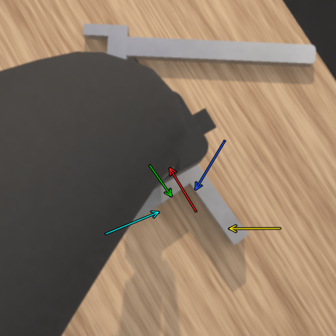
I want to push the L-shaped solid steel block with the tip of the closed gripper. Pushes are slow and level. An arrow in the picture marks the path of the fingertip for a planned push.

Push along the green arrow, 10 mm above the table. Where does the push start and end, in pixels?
From (149, 165) to (171, 195)

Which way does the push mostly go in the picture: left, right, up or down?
down

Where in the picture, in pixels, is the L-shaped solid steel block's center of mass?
(188, 199)

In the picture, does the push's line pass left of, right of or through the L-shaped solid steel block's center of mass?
Left of it

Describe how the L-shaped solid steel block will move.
It slides, and turns counterclockwise by about 5° (seen from above).
